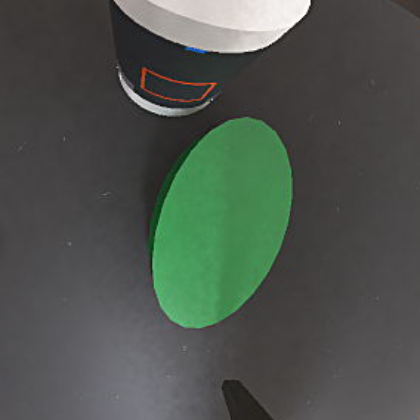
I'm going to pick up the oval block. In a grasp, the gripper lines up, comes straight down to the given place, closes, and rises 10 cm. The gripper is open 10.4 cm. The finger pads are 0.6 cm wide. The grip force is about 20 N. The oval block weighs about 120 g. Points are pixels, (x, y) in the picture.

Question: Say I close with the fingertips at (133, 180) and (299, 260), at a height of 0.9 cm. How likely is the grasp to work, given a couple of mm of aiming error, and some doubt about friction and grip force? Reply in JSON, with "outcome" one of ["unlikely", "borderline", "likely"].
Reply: {"outcome": "likely"}
